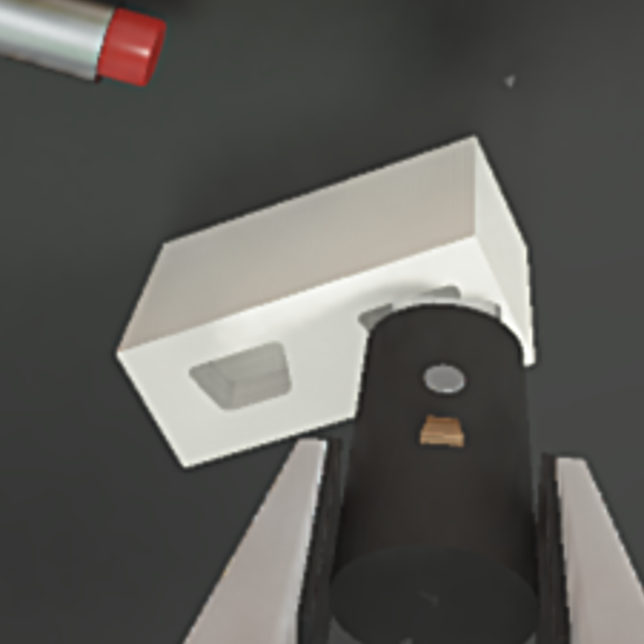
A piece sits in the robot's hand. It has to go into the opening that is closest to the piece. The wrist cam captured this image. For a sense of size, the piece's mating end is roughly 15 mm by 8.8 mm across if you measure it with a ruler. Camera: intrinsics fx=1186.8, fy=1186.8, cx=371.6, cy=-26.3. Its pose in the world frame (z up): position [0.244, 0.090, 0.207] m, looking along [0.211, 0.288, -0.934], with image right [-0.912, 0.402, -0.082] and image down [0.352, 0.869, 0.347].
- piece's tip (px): [445, 324]
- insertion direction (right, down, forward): [0.08, -0.35, 0.93]
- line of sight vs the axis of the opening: 37°
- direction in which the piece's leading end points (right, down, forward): [0.08, -0.30, 0.95]
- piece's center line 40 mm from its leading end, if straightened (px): [436, 556]
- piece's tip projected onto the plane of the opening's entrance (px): [446, 312]
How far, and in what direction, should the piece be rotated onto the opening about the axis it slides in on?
25 degrees counterclockwise
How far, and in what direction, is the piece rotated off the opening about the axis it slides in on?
25 degrees clockwise
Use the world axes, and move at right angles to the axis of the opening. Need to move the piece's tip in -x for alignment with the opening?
no
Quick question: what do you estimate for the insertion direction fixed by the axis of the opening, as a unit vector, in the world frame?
[0.00, 0.00, -1.00]
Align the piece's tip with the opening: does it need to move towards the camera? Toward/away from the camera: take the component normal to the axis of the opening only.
no
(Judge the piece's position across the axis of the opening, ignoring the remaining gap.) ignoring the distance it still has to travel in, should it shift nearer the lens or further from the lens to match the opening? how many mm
further from the lens, 2.4 mm
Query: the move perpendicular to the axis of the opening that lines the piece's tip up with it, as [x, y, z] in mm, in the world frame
[4.6, 0.5, 0.0]
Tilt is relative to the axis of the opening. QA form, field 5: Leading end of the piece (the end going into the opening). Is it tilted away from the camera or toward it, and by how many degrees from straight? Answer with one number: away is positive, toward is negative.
3°
